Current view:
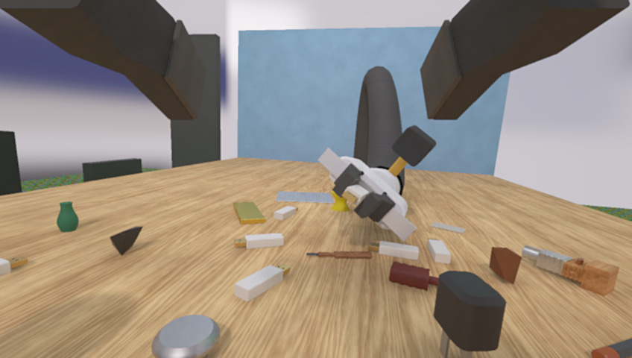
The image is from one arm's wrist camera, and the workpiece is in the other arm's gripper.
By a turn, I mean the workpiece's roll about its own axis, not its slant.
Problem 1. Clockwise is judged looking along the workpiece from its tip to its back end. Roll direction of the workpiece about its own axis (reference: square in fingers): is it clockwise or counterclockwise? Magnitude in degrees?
counterclockwise, 9°

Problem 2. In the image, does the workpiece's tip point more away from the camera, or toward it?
toward
